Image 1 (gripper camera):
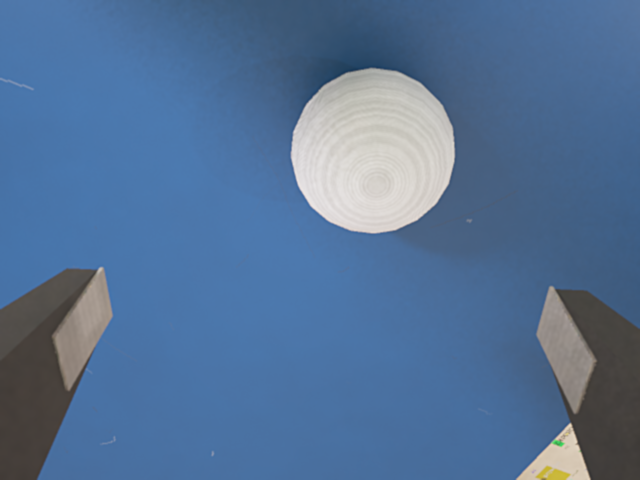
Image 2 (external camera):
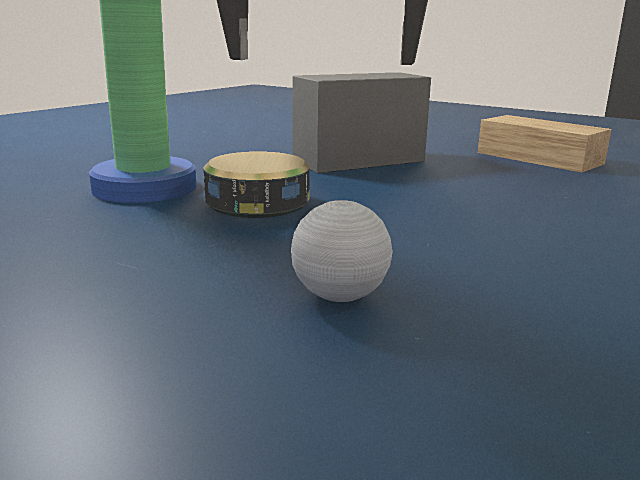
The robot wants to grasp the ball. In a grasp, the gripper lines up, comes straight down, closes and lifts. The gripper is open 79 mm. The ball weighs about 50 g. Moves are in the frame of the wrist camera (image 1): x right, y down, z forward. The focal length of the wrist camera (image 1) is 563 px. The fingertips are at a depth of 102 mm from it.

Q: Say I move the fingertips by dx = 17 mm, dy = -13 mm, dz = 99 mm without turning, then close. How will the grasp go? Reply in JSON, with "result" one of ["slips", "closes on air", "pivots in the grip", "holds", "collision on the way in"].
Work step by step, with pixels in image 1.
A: Open fingertips: [258, 231] and [479, 240]
Their height above the table: 31 mm
Way in: clear.
The fingers overlap it by 8 mm from their tips.
They meet a corner or a slope.
That's too steep for friction to hold.
Answer: {"result": "slips"}

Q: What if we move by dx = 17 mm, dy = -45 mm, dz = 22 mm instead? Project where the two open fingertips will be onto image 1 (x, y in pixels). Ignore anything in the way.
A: [223, 79] and [582, 92]

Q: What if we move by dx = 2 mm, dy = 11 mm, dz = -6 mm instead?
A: [107, 357] and [569, 378]

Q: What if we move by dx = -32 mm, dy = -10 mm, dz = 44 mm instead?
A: [51, 237] and [353, 250]
